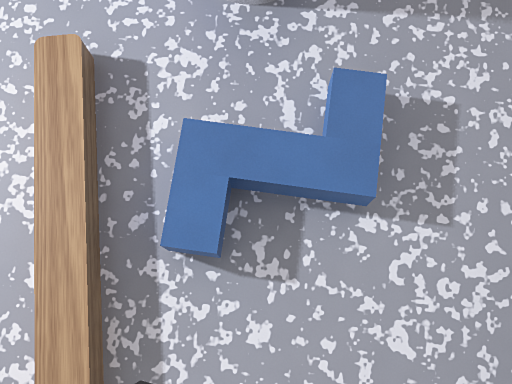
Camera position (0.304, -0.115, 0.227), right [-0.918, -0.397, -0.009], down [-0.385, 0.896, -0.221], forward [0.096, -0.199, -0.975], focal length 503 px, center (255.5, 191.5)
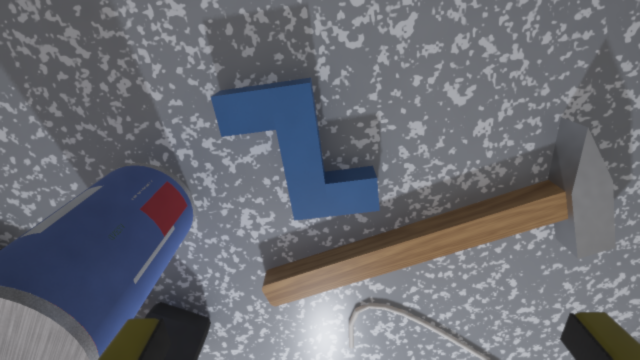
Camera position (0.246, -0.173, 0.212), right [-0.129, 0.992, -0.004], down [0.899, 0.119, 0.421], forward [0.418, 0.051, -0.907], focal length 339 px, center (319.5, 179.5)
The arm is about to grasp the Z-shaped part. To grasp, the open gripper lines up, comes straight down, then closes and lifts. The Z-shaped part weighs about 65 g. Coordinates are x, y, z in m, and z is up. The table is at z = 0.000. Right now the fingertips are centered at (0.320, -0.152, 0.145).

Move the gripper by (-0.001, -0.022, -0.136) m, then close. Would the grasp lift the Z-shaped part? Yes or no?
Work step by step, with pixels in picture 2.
Open fingertips: (220, 150) and (390, 146)
Their height above the table: 0.009 m
Way in: clear.
The fingers overlap it by 0.011 m from their tips.
Width at the pads: 0.024 m
Once gripped, the pads press on it about 5° from head-on.
Weight: about 65 g
Center of mass: (302, 152), 0.002 m horizontally from the middle of where it's gripped
The pads can hold that.
Answer: Yes
